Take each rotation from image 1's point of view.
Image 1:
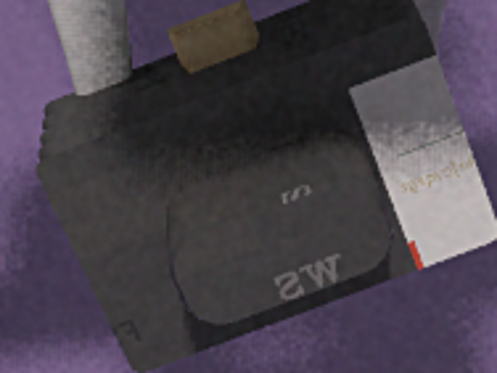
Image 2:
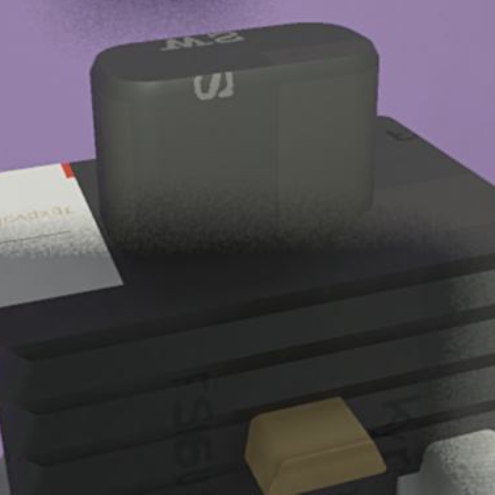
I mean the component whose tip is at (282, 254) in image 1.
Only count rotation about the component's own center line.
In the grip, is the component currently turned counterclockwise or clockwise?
counterclockwise
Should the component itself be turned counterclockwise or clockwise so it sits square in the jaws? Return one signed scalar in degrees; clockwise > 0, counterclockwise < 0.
16.8
